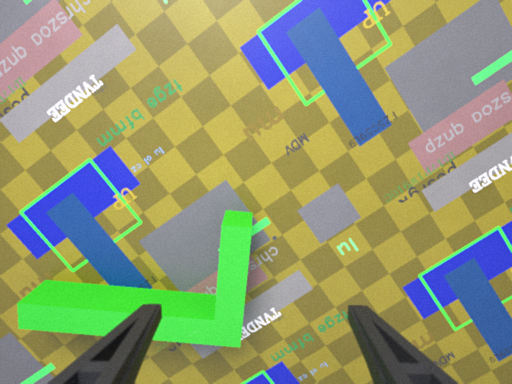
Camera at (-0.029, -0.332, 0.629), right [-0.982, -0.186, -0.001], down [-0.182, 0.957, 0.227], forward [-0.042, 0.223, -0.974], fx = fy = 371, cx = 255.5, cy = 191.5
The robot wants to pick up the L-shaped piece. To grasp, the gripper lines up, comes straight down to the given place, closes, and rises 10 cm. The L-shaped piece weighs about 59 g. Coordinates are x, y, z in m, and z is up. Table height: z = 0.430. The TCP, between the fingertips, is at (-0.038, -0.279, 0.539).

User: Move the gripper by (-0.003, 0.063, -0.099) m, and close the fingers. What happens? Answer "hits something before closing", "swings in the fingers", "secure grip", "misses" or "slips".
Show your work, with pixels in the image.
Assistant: Open fingertips: (196, 315) and (284, 315)
Their height above the table: 0.010 m
Way in: a finger hits the L-shaped piece at (189, 329).
Answer: hits something before closing

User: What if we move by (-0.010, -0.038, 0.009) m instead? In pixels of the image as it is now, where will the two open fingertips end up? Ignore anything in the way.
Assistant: (216, 189) and (440, 191)

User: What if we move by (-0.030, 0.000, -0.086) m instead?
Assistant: (265, 227) and (365, 228)

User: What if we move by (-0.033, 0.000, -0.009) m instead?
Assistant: (279, 313) and (448, 314)

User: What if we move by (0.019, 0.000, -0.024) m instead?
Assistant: (122, 261) and (273, 262)
